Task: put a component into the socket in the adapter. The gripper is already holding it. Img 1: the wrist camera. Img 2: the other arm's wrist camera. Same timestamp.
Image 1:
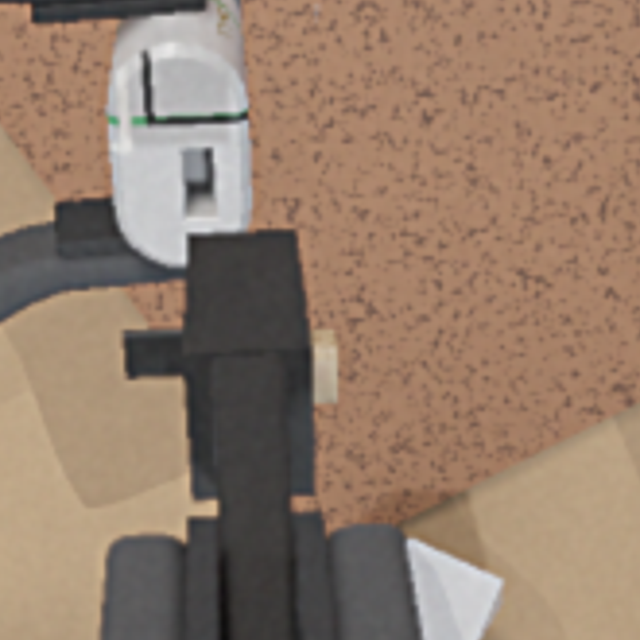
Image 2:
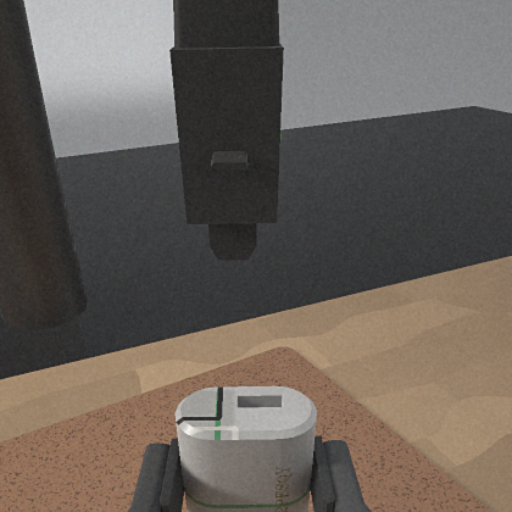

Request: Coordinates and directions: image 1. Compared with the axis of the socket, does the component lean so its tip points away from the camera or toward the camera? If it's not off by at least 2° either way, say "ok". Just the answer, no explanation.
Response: ok
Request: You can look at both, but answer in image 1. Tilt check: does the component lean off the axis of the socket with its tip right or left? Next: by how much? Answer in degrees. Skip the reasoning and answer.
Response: 0°
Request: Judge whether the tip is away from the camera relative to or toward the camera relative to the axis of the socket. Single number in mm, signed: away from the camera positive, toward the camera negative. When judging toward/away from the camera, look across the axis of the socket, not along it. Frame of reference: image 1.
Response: -4.2
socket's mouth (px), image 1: [199, 185]
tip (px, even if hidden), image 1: [243, 259]
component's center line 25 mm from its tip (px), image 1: [250, 408]
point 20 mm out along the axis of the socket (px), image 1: [198, 275]
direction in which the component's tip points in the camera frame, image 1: [-0.03, -0.52, 0.86]
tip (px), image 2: [233, 258]
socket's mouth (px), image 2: [260, 400]
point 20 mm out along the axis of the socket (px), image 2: [260, 299]
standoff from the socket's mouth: 25.0 mm
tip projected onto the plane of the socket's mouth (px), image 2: [237, 387]
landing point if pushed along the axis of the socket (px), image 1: [238, 146]
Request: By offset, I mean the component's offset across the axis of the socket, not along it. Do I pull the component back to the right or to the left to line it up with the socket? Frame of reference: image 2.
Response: right
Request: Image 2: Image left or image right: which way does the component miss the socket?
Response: Image left
